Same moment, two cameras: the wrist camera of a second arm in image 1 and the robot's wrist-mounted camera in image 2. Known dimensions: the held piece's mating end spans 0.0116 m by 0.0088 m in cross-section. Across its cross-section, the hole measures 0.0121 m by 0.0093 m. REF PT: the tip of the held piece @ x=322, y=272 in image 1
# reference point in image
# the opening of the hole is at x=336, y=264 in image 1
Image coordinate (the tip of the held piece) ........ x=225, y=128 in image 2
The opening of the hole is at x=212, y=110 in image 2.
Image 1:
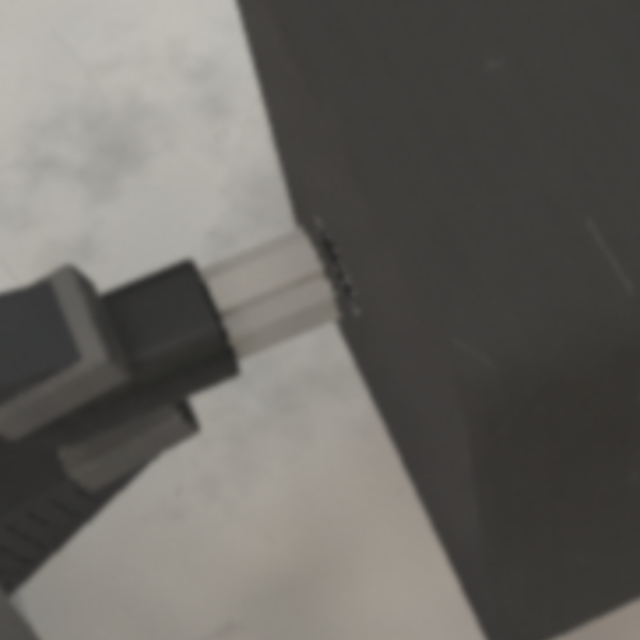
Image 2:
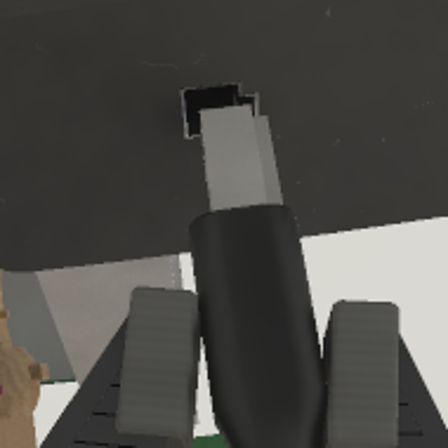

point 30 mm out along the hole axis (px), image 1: x=127, y=351
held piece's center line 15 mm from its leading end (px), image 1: x=217, y=315
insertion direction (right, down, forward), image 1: [0.90, -0.38, 0.22]
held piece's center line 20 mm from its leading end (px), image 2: x=247, y=267
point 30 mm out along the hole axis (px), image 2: x=244, y=325
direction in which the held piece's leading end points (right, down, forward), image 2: [-0.15, -0.86, 0.49]
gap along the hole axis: 2.4 mm
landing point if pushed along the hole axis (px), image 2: x=223, y=113
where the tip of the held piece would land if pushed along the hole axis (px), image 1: x=338, y=265
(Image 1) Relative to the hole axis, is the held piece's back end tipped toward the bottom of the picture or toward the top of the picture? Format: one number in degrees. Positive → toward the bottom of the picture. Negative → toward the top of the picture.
0
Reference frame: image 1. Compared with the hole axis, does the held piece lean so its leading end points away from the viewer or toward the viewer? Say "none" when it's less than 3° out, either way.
none
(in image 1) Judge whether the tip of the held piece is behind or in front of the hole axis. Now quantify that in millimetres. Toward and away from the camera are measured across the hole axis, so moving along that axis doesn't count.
1.7 mm in front
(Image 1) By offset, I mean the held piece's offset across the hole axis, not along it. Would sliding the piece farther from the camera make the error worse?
No
